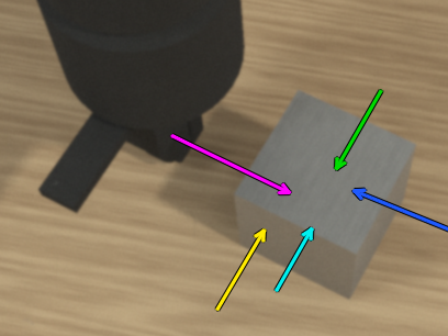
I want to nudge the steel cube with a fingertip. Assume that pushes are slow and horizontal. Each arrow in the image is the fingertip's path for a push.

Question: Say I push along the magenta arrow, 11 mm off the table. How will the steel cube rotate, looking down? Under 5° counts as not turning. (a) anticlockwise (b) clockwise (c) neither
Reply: c
